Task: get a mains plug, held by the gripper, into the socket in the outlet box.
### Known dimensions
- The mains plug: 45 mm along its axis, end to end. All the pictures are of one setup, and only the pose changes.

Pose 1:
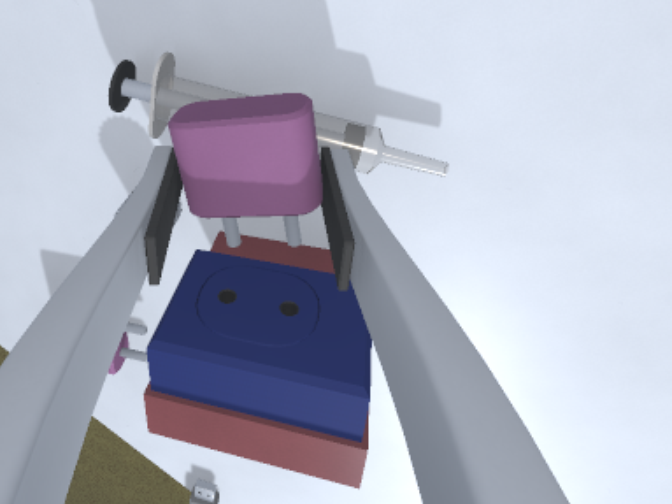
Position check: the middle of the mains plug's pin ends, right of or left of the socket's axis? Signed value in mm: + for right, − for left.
+1
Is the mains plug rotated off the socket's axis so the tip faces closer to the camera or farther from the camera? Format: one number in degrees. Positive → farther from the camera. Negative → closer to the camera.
-3
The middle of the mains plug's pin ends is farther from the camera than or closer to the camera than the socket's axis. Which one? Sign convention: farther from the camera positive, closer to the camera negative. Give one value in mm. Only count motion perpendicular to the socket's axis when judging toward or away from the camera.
+11
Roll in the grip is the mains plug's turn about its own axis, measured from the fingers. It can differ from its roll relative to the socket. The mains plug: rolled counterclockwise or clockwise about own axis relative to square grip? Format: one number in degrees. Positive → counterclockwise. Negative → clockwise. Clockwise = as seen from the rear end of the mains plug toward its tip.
-11
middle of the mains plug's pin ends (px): (264, 243)
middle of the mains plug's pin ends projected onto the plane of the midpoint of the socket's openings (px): (263, 275)

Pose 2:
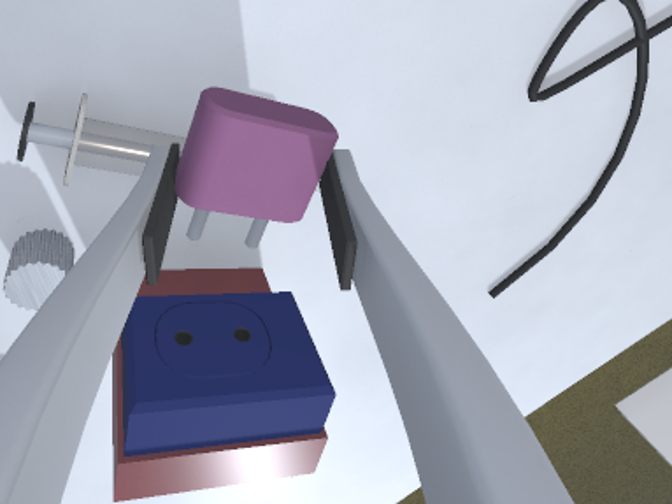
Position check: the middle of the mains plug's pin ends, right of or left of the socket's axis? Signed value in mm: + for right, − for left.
-3
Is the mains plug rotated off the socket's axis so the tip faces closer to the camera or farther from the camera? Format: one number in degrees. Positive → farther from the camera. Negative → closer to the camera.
-2
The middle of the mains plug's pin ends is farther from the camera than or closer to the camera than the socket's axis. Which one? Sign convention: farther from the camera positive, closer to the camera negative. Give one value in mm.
+9
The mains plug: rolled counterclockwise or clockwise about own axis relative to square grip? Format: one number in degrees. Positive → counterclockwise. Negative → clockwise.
+14
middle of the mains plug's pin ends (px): (222, 241)
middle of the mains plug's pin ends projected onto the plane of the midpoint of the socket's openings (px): (207, 311)

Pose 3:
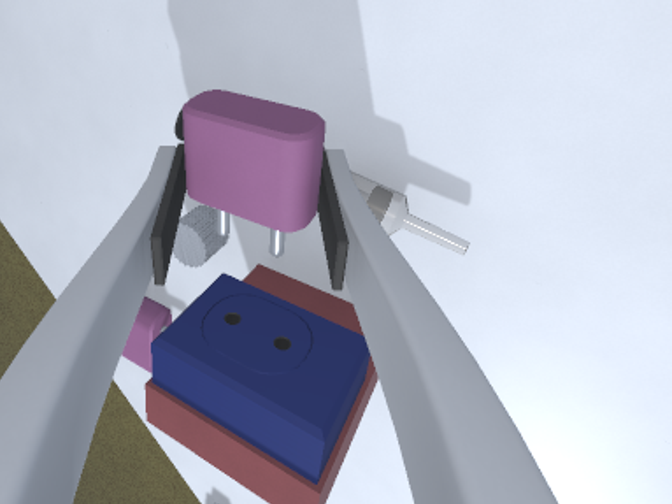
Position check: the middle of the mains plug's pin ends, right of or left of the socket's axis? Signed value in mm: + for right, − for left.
-5
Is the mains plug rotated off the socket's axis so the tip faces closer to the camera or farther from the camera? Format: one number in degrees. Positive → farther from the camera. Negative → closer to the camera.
+4
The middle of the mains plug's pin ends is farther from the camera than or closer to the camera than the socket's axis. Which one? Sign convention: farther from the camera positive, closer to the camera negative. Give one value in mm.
+3
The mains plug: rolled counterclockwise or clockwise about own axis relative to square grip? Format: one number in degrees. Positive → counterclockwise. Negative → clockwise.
-29
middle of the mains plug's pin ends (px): (249, 242)
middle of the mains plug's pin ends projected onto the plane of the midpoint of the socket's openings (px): (243, 321)

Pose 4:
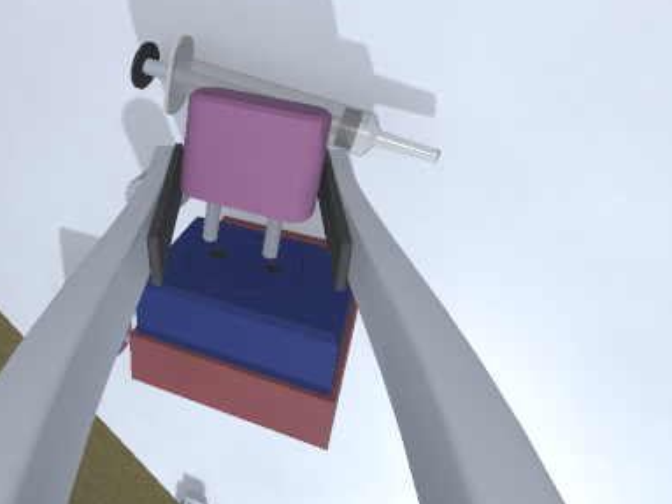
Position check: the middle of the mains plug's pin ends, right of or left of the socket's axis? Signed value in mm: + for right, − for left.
-2
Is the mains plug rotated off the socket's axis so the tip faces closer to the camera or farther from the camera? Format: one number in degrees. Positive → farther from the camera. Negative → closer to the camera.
-7
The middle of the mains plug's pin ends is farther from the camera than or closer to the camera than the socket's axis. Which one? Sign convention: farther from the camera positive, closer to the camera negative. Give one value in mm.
-6
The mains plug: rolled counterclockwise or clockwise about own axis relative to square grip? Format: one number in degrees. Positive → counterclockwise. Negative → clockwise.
-16
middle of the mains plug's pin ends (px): (238, 247)
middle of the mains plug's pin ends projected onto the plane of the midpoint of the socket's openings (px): (237, 270)

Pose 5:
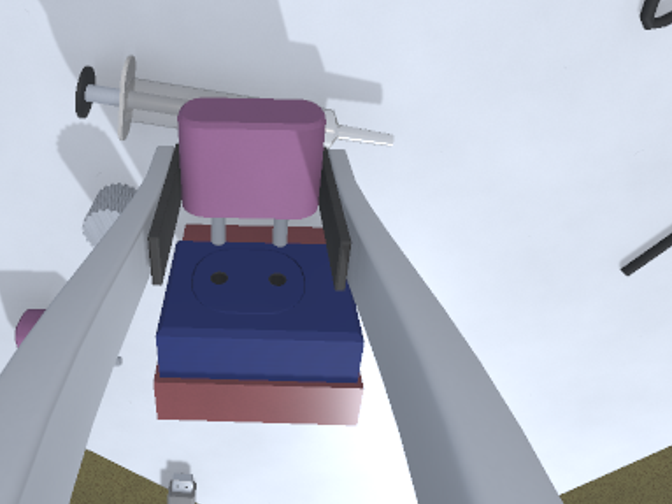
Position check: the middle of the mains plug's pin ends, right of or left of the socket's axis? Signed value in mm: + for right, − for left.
0
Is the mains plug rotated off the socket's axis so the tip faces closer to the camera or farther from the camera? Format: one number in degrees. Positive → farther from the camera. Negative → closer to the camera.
0
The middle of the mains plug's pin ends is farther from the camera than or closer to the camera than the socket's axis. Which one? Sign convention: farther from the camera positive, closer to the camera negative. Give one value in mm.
0
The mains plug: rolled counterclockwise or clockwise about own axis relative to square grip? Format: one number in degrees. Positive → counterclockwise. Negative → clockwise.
0
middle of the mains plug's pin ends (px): (249, 242)
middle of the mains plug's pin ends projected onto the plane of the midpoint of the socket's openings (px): (248, 278)

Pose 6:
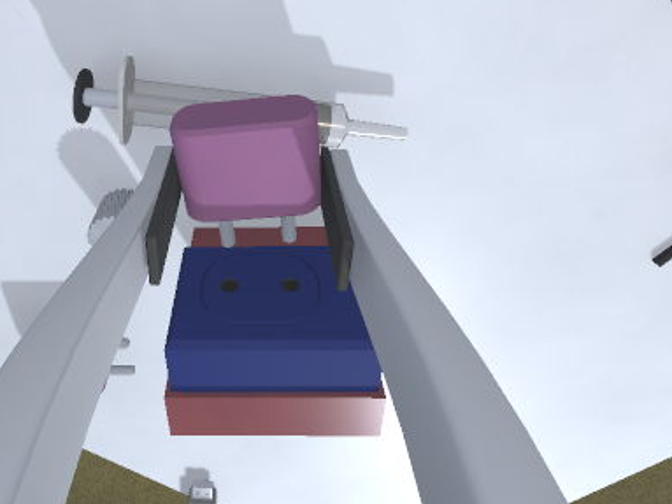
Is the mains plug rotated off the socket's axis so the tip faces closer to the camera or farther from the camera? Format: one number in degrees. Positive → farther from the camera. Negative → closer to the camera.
+1
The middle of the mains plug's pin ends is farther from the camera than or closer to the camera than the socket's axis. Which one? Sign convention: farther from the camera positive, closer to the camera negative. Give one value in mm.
+7
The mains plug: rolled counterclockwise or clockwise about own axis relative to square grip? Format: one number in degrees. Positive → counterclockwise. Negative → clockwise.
0
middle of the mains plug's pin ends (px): (259, 241)
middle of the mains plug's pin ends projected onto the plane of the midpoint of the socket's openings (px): (259, 268)

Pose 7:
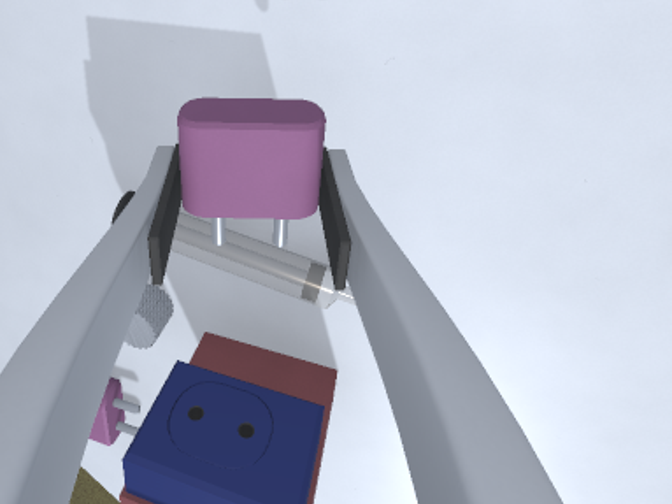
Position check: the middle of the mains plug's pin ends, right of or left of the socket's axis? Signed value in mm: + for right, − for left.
+8
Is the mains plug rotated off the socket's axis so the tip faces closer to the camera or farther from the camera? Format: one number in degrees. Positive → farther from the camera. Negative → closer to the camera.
+3
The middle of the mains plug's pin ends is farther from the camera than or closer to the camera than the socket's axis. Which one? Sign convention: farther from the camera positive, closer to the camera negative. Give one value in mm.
+10
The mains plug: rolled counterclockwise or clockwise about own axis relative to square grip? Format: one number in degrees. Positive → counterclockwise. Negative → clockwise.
0
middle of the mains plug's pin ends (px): (249, 242)
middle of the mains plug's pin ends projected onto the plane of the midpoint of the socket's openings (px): (243, 397)

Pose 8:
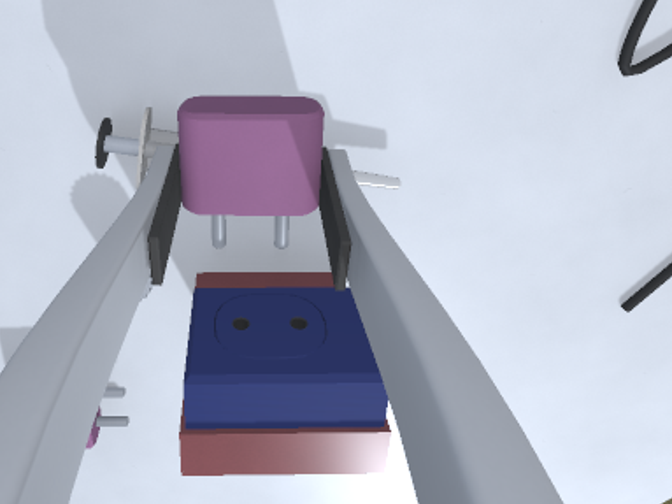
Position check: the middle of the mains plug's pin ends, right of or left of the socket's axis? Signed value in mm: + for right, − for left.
-7
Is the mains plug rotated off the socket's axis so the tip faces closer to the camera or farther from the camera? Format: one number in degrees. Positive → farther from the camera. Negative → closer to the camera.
0
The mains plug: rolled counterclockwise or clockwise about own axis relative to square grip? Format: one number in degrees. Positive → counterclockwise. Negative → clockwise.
0
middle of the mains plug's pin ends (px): (250, 245)
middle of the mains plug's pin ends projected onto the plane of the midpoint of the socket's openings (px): (248, 323)
